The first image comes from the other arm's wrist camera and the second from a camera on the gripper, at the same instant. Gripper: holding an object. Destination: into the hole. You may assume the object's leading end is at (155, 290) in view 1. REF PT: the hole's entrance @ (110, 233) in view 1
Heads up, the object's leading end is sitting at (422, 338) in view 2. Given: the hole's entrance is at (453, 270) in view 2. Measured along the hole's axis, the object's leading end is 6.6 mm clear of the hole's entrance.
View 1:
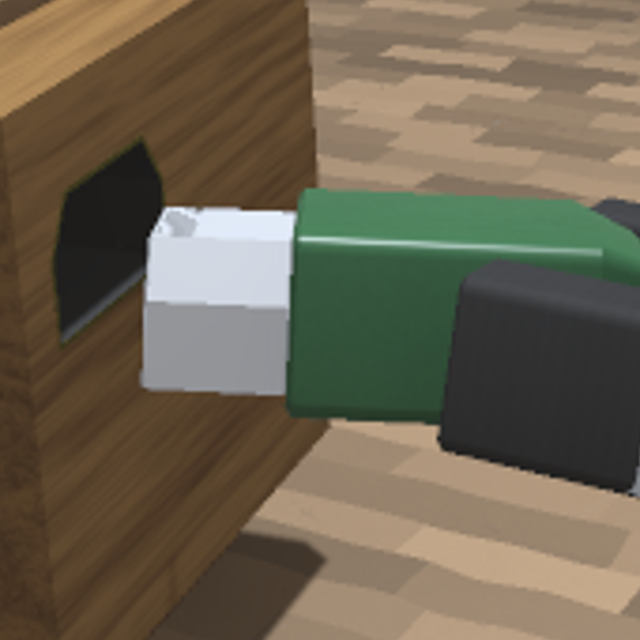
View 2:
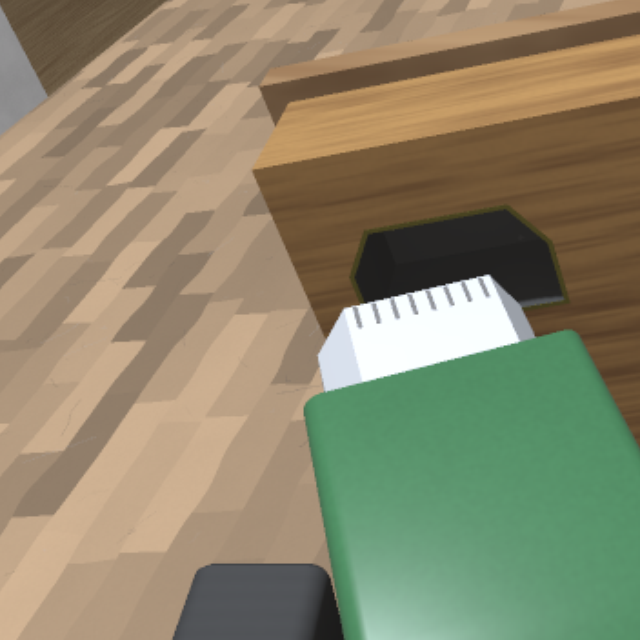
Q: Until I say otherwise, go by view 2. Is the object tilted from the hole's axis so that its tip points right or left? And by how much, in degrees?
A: 20.6 deg left
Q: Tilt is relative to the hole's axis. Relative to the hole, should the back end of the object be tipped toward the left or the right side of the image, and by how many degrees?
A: Toward the left side, 20.6 degrees
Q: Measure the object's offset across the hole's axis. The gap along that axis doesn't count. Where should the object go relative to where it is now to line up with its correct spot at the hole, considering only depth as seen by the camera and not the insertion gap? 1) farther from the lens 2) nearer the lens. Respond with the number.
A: 2
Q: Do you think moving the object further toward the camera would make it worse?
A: No
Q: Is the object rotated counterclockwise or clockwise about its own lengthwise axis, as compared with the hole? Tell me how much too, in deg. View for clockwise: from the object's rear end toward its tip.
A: 12.0 deg clockwise
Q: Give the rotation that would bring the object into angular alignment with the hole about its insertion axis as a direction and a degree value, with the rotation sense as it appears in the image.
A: anticlockwise 12.0 deg
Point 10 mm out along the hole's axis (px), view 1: (200, 242)
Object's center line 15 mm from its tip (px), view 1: (308, 297)
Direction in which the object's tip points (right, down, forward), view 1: [-0.98, -0.05, 0.18]
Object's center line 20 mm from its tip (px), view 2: (467, 467)
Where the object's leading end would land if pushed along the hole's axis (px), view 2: (431, 301)
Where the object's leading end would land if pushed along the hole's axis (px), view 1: (96, 283)
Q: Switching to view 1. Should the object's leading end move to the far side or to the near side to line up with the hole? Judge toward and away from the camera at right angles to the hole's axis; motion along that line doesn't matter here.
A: Far side
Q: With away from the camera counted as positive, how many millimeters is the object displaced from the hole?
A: -2.0 mm
